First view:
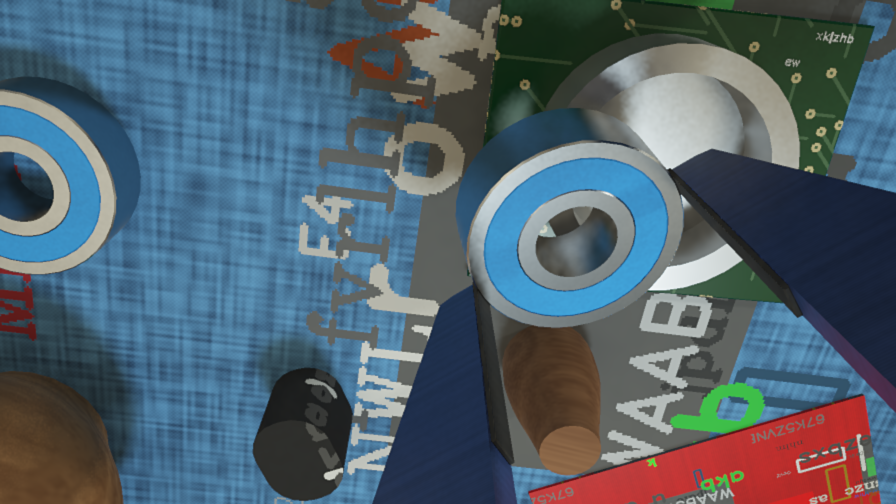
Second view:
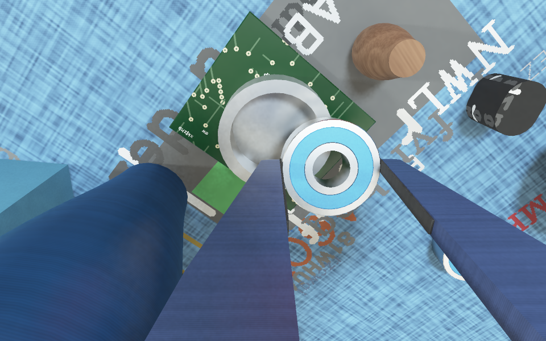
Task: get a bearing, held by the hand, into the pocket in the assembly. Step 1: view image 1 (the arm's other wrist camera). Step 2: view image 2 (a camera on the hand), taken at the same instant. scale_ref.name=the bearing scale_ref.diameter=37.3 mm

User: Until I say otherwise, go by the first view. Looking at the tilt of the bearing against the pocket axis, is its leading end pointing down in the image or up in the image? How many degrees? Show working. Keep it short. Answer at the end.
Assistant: Leading end at (556, 204)
10 mm back along its center line: (571, 233)
If it were straight, that would be at (565, 224)
The difference has a component of 9.7 px down in the image
At about 5.46 px/mm, that's 9.7 / 5.46 = 1.8 mm
Its back end leans asin(1.8 / 10) = 10° that way, so its leading end points up in the image
So: up, 10 degrees
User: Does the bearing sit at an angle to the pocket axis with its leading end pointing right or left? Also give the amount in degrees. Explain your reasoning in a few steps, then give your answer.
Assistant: Leading end at (556, 204)
10 mm back along its center line: (571, 233)
If it were straight, that would be at (565, 224)
The difference has a component of 6.9 px right
At about 5.86 px/mm, that's 6.9 / 5.86 = 1.2 mm
Its back end leans asin(1.2 / 10) = 7° that way, so its leading end points left
So: left, 7 degrees
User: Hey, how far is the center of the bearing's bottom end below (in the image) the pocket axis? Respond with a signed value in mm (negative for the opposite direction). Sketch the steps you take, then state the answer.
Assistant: Leading end at (556, 204), pocket at (669, 175)
Gap along the axis ≈ 5.1 mm
Pushed straight in, it lands at (552, 195)
Its miss has a component of 18.6 px down in the image
Scale that way ≈ 5.09 px/mm
Offset = 18.6 / 5.09 = 3.7 mm
So: +3.7
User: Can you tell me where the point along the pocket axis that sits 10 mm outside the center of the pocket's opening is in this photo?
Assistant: (687, 193)
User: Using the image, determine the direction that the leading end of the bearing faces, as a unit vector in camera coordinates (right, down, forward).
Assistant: [-0.14, -0.56, 0.82]
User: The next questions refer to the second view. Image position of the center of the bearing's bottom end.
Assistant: (325, 162)
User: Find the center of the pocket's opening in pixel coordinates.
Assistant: (275, 138)
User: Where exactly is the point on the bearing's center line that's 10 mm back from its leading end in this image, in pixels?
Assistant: (329, 167)
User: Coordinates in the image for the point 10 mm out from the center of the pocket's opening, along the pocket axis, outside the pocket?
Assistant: (276, 147)
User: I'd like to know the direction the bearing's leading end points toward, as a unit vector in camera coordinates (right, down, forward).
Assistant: [-0.02, -0.21, 0.98]
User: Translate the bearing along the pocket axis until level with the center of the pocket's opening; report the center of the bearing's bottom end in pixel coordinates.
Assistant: (323, 158)
